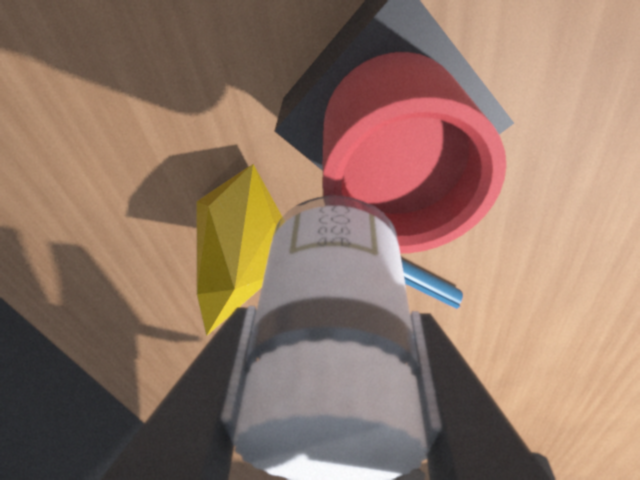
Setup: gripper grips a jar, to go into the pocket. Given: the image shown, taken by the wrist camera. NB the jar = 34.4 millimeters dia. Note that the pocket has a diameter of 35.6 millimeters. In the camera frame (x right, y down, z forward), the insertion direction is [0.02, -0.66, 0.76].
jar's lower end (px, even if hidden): (334, 241)
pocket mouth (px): (411, 188)
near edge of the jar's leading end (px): (324, 198)
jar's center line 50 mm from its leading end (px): (329, 427)
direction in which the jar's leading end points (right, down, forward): [0.05, -0.67, 0.74]
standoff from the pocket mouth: 1.8 mm
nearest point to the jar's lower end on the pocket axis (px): (412, 192)
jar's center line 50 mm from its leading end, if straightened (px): (337, 426)
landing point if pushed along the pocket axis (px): (334, 237)
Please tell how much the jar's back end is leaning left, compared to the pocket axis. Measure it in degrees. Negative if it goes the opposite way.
2
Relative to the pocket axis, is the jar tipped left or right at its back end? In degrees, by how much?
left, 2°
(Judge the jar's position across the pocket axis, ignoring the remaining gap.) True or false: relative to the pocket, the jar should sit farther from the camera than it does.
False
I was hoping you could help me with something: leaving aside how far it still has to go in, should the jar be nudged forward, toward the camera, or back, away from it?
forward
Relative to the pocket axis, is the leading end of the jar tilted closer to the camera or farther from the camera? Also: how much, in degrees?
closer, 1°
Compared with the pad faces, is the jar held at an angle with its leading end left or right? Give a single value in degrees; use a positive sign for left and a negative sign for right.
0
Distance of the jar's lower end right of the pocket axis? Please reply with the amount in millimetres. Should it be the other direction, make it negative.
-22.2
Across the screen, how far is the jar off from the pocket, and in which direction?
22.2 mm to the left
